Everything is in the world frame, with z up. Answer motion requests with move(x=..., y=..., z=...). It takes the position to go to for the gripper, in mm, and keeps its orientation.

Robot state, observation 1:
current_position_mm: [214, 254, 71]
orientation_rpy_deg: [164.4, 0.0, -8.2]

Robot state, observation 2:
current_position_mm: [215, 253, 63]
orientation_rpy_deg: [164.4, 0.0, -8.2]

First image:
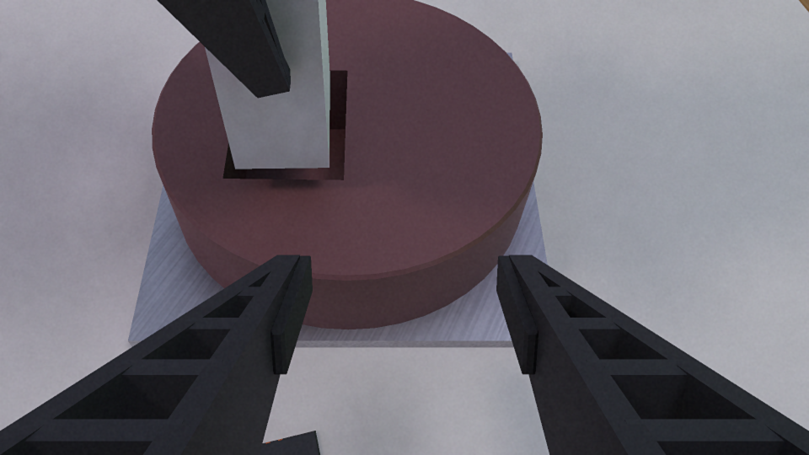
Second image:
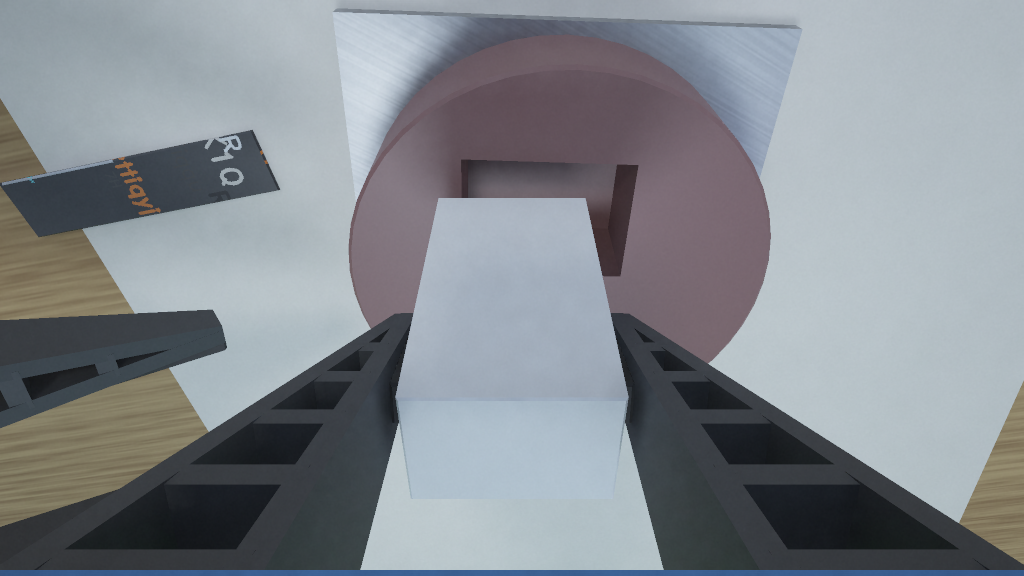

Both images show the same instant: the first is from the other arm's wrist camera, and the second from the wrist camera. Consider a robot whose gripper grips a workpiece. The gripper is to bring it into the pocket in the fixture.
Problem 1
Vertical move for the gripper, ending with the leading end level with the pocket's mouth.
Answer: move(x=215, y=253, z=55)
